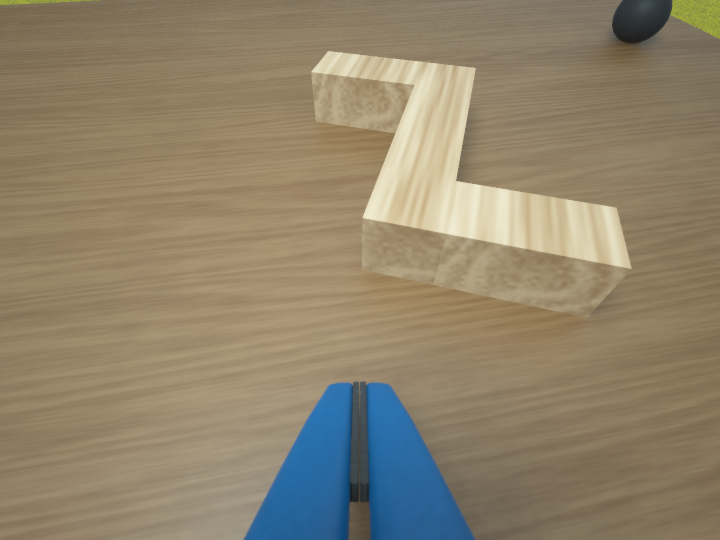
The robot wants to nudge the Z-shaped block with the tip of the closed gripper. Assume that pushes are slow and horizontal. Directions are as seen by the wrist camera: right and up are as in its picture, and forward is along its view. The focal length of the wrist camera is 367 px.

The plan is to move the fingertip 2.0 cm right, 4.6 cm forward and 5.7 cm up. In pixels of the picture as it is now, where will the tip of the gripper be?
(409, 206)

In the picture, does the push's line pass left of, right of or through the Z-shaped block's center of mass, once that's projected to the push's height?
Through it

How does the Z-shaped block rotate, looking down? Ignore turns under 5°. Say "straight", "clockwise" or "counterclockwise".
straight

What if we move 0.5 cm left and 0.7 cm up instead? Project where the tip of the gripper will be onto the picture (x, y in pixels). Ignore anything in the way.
(340, 363)
